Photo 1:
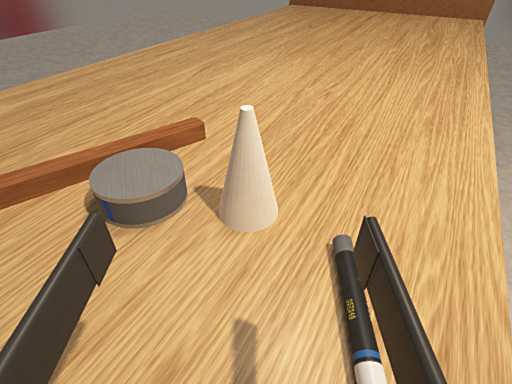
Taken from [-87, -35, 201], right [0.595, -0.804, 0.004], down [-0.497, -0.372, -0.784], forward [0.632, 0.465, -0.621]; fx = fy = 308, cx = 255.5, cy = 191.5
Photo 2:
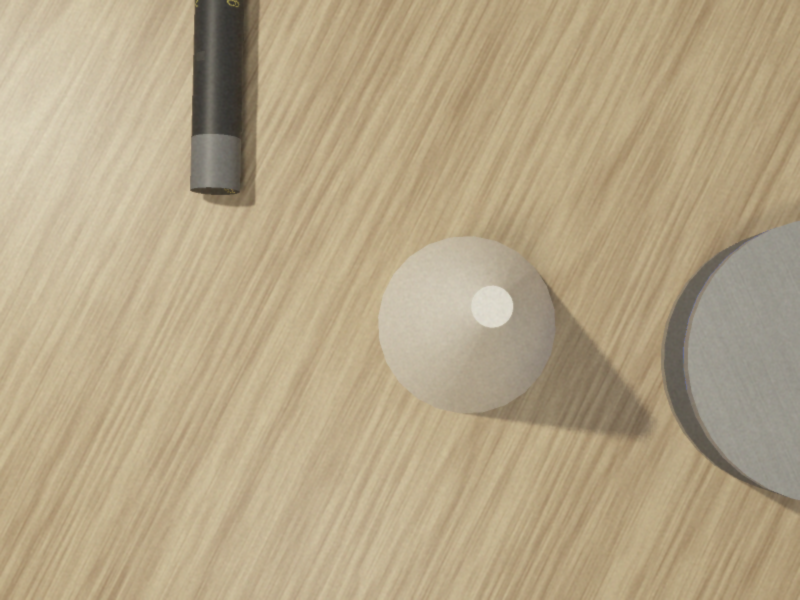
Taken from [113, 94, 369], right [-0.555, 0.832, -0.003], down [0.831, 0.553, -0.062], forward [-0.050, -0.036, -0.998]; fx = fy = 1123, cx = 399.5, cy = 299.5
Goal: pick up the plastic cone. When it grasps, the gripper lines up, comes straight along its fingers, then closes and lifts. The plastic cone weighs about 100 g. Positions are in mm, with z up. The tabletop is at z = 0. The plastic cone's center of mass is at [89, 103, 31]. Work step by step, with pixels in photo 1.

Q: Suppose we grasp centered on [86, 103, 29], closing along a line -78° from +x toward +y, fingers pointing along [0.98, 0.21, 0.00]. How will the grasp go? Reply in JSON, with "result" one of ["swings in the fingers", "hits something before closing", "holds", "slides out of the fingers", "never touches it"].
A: Open fingertips: [198, 174] and [299, 203]
Their height above the table: 29 mm
Way in: clear.
The fingers overlap it by 22 mm from their tips.
Width at the pads: 48 mm
Once gripped, the pads press on it about 15° from head-on.
Weight: about 100 g
Center of mass: [248, 185]
The pads can hold that.
Answer: {"result": "holds"}
